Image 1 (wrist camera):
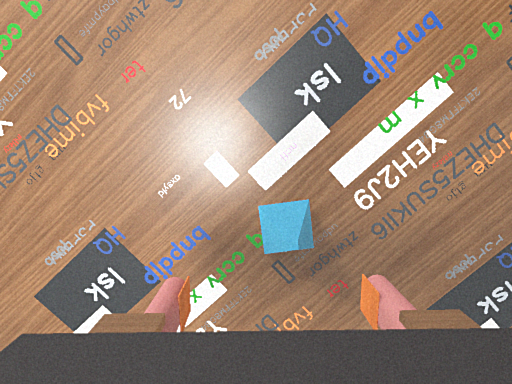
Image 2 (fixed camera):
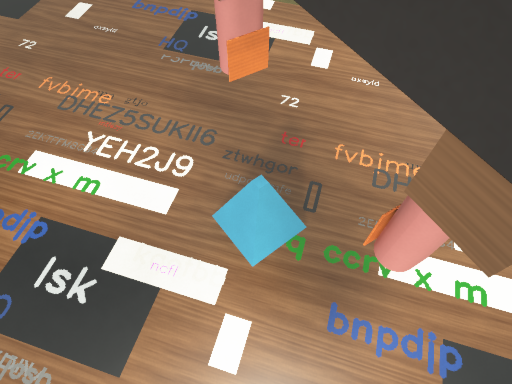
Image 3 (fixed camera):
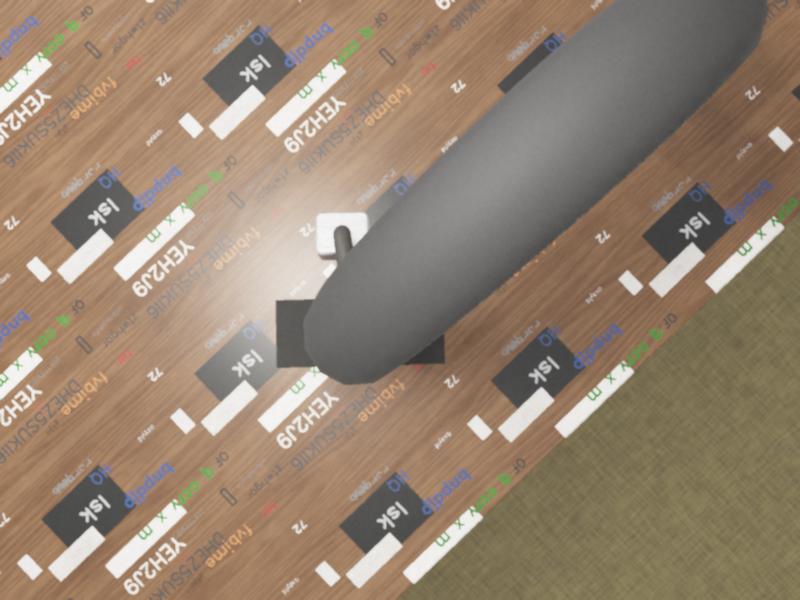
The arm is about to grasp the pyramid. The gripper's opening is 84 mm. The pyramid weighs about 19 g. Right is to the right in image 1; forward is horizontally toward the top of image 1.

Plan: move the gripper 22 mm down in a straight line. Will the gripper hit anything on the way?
No
